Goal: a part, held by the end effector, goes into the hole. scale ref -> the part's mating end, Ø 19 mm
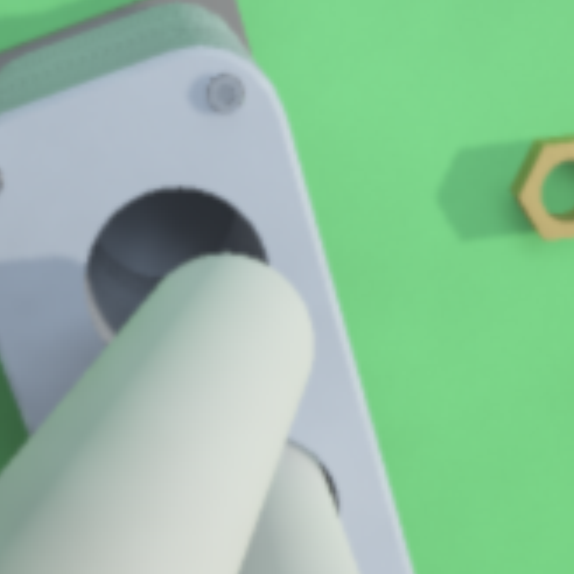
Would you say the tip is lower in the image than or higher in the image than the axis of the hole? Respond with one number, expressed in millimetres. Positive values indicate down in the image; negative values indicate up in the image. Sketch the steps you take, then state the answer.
Tip at [226, 344], hole at [177, 285]
Gap along the axis ≈ 8.8 mm
Pushed straight in, it lands at [221, 324]
Its miss has a component of 39.7 px down in the image
Scale that way ≈ 9.14 px/mm
Offset = 39.7 / 9.14 = 4.3 mm
Answer: 4.3

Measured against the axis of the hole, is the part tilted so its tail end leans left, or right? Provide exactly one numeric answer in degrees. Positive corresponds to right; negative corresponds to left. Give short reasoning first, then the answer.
Tip at [226, 344]
50 mm back along its center line: [149, 479]
If it were straight, that would be at [267, 497]
The difference has a component of 117.2 px left
At about 12.1 px/mm, that's 117.2 / 12.1 = 9.7 mm
Its tail end leans asin(9.7 / 50) = 11° that way, so its tip points right
Answer: -11

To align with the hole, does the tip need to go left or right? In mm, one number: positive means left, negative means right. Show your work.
Tip at [226, 344], hole at [177, 285]
Gap along the axis ≈ 8.8 mm
Pushed straight in, it lands at [221, 324]
Its miss has a component of 44.2 px right
Scale that way ≈ 8.94 px/mm
Offset = 44.2 / 8.94 = 4.9 mm
Answer: 4.9

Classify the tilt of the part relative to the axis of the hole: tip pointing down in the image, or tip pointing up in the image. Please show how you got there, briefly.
Tip at [226, 344]
50 mm back along its center line: [149, 479]
If it were straight, that would be at [267, 497]
The difference has a component of 15.6 px up in the image
At about 11.71 px/mm, that's 15.6 / 11.71 = 1.3 mm
Its tail end leans asin(1.3 / 50) = 1° that way, so its tip points down in the image
Answer: down
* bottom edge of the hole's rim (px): [177, 378]
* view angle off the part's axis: 14 degrees
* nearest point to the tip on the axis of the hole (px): [181, 303]
